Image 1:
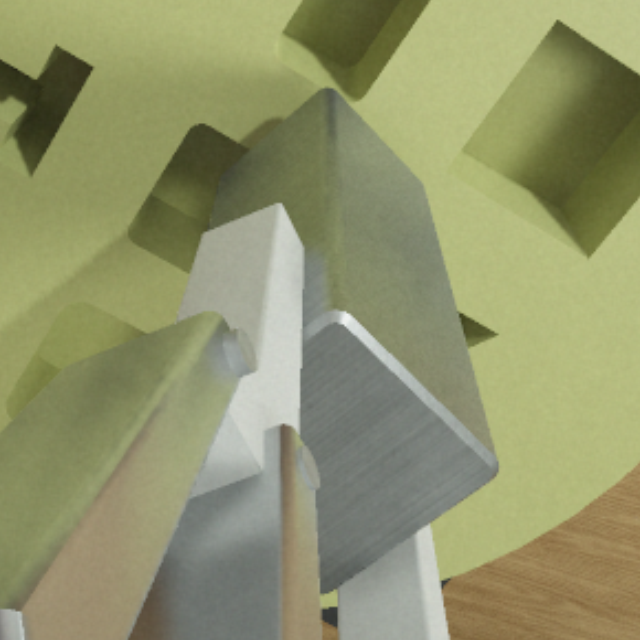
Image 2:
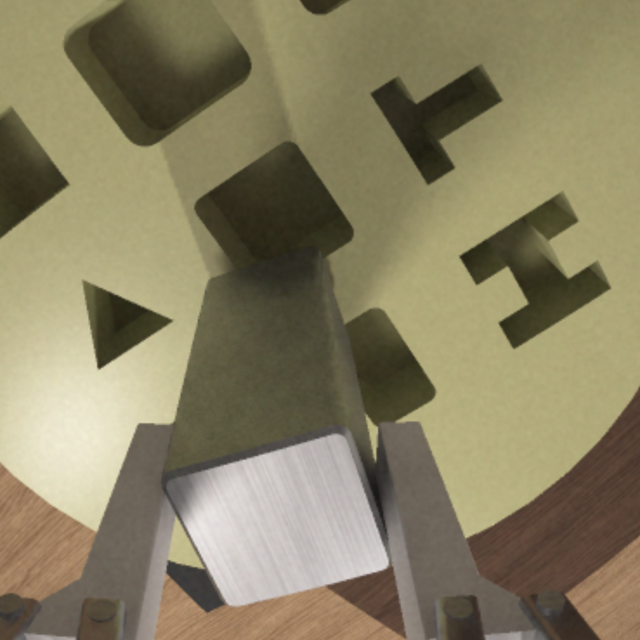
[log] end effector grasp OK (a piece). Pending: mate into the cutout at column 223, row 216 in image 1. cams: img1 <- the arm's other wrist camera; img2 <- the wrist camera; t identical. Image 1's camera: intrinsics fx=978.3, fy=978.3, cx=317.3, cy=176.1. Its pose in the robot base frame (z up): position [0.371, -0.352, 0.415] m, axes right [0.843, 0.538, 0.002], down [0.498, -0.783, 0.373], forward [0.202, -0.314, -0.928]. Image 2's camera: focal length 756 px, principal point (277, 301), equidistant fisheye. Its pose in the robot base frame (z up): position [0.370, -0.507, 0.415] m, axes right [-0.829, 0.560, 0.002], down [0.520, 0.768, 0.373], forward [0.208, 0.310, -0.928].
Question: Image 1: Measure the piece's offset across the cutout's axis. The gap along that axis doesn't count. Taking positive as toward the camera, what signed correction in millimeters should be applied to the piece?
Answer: -15.5 mm
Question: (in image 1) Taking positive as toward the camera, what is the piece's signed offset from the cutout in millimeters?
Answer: +15.5 mm
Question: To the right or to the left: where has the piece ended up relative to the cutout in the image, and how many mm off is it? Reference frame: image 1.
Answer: To the right, 23.9 mm
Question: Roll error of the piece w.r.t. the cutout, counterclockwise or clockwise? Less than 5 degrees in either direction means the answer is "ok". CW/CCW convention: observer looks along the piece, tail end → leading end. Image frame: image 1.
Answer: clockwise
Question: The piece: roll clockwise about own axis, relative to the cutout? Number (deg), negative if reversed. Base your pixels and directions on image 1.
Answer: 15
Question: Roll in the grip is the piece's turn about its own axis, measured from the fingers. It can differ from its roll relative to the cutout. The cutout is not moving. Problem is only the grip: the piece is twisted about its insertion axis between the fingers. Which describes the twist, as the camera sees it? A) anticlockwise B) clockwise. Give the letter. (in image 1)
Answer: A
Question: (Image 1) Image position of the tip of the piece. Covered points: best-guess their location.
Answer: (322, 184)
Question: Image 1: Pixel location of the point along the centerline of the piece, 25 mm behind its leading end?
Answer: (323, 226)
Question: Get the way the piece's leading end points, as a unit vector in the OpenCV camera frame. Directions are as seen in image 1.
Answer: [0.00, -0.37, 0.93]
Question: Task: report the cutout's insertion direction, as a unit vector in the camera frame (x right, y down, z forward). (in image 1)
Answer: [0.00, -0.37, 0.93]
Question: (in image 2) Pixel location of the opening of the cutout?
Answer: (274, 220)
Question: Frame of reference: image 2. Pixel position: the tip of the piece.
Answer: (279, 313)
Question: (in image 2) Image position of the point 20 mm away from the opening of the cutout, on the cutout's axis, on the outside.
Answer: (274, 238)
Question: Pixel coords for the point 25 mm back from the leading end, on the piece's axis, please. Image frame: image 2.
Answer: (279, 346)
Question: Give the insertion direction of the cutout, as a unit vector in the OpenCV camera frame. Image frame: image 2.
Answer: [0.00, -0.37, 0.93]
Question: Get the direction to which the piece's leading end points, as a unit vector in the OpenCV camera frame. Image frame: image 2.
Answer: [0.00, -0.37, 0.93]
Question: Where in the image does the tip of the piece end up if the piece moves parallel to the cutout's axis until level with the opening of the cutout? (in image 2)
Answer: (279, 303)
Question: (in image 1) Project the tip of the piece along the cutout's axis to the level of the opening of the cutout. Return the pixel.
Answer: (322, 171)
